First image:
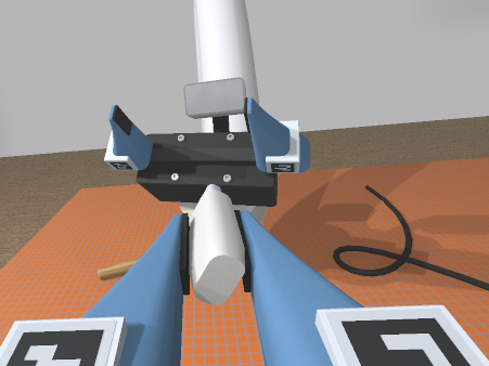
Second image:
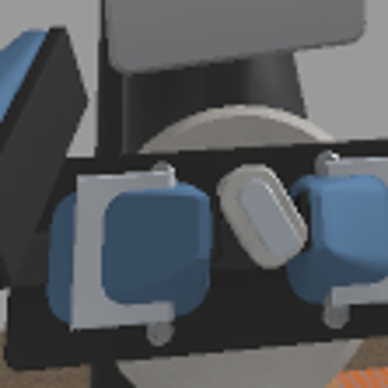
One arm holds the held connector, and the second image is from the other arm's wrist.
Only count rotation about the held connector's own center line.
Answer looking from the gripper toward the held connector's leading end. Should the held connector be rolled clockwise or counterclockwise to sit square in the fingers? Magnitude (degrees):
30° counterclockwise

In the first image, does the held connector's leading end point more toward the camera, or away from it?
Away

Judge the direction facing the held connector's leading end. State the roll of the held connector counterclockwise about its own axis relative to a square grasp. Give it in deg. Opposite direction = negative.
30

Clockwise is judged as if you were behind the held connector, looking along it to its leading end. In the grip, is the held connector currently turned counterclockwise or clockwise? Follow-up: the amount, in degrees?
30° clockwise

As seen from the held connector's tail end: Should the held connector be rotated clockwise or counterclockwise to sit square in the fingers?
Counterclockwise
